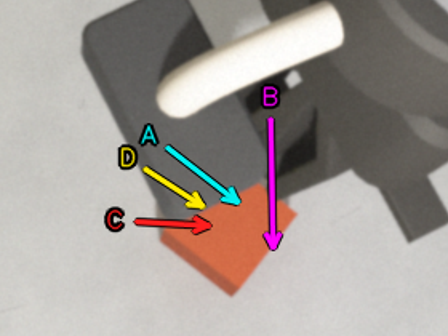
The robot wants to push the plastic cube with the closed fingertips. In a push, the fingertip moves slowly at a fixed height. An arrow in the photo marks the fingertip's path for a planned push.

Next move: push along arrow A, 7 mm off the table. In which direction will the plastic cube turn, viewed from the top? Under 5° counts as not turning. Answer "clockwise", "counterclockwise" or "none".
clockwise
